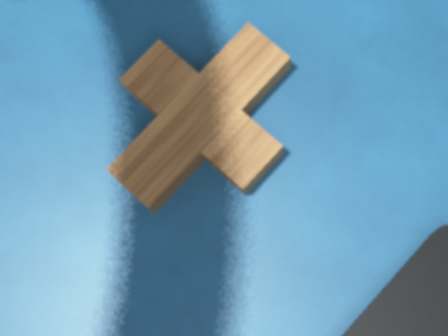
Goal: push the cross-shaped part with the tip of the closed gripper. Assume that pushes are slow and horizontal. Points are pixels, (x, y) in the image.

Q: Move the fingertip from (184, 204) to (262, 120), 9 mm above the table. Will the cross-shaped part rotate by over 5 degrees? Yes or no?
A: Yes
